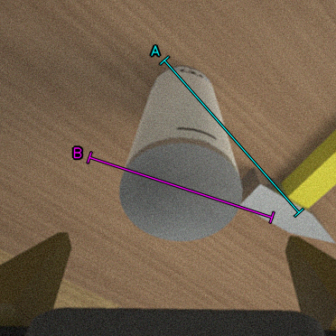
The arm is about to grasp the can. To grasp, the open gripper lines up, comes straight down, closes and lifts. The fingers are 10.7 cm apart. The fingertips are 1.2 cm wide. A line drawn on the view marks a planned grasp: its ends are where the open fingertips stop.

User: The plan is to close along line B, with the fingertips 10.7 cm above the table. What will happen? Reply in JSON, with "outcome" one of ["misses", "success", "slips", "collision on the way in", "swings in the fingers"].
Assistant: {"outcome": "success"}
